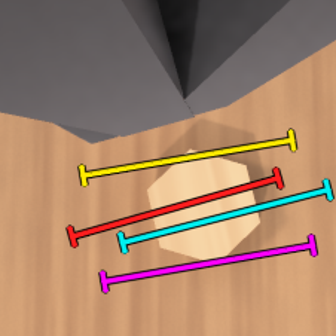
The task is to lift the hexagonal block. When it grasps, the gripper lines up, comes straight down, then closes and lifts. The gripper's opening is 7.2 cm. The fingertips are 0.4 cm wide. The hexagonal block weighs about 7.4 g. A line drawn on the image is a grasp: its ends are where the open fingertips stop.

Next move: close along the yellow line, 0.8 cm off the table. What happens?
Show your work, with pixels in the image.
Open fingertips: (83, 175) and (292, 140)
Way in: clear.
The fingers overlap it by 0.4 cm from their tips.
They only catch its edge, so the first finger pushes it aside.
Answer: A finger catches its edge, and pushes it aside.
